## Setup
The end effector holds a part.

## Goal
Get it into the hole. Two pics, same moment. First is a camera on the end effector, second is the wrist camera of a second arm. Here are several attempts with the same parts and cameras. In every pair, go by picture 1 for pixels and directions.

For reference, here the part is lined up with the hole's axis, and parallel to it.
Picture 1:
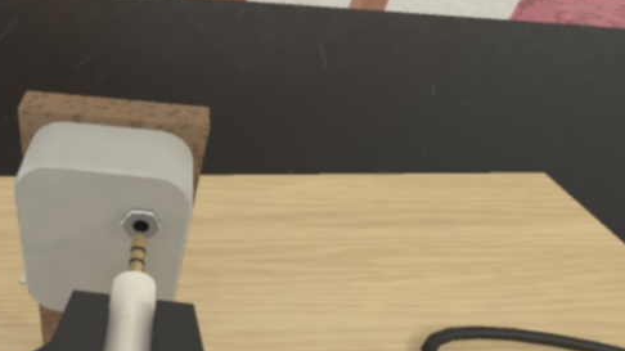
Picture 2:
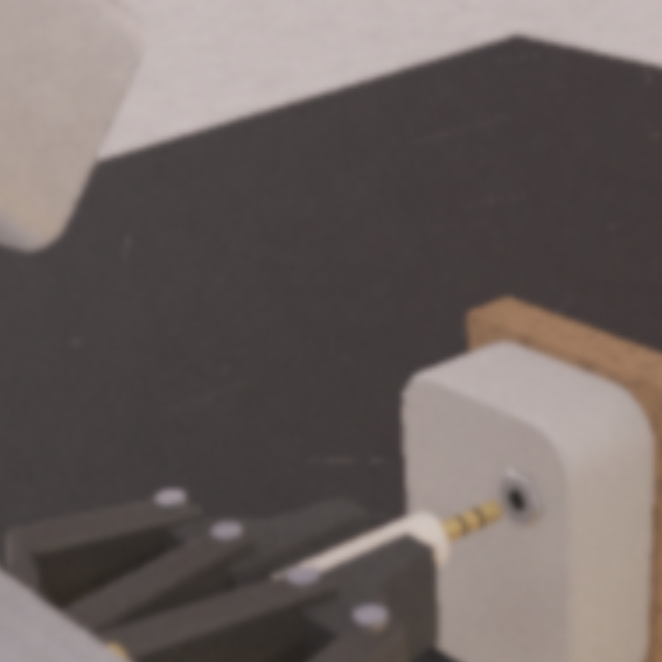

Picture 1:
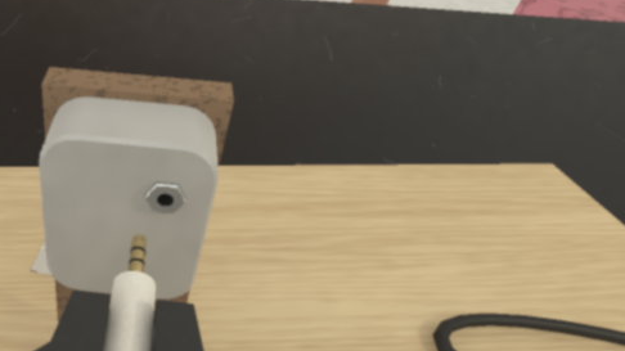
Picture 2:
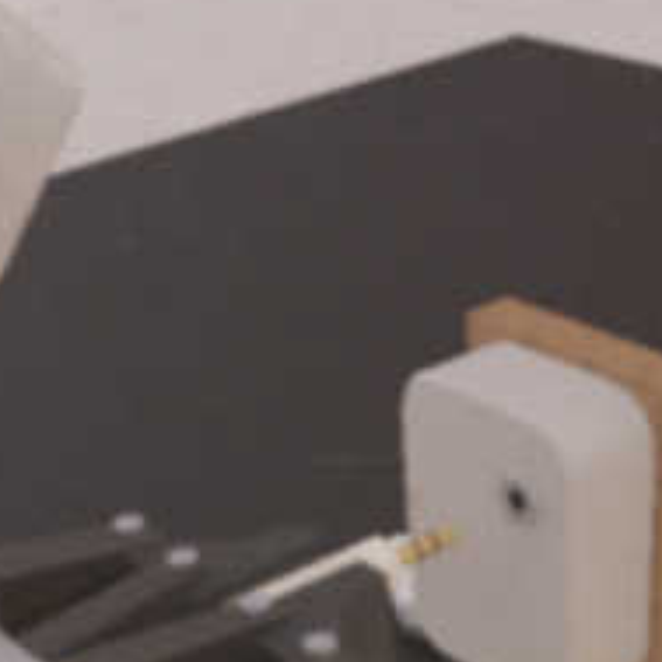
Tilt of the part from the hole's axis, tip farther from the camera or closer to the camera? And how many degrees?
closer, 0.1 degrees
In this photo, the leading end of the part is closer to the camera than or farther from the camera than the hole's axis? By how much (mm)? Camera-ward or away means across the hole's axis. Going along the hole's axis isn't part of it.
farther, 4.2 mm
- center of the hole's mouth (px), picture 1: [165, 200]

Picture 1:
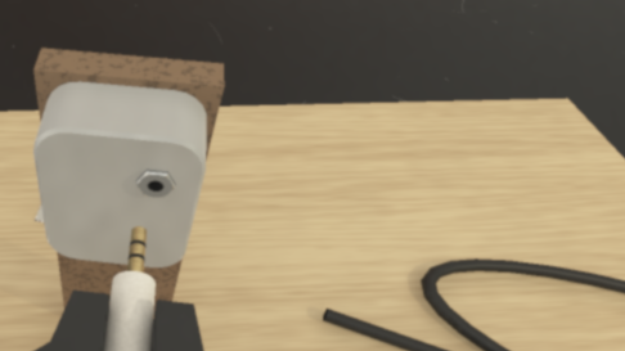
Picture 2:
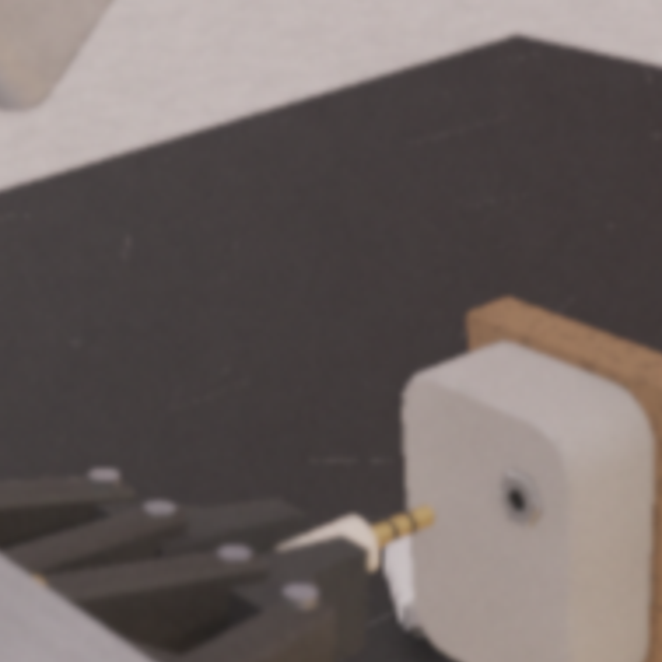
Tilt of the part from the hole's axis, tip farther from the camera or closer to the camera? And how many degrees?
farther, 0.7 degrees
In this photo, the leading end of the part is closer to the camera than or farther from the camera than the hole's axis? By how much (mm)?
closer, 2.4 mm
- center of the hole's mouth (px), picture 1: [155, 186]
